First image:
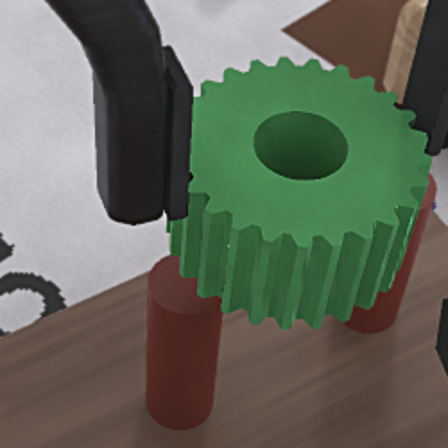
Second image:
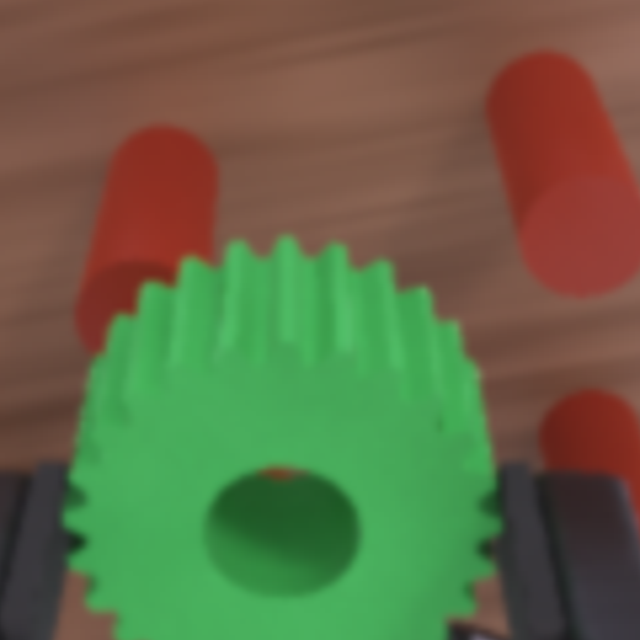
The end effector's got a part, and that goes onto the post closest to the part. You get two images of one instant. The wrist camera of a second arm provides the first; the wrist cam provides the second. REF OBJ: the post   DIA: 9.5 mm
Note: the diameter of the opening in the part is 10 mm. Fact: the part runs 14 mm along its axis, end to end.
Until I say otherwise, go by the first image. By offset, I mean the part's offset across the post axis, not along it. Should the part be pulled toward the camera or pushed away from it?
pulled
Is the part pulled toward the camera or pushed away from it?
pushed
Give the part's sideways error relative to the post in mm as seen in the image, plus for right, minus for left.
+11 mm
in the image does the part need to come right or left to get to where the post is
left
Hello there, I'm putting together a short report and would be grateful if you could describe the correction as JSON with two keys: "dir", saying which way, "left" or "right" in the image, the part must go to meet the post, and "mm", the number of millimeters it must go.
{"dir": "left", "mm": 11}
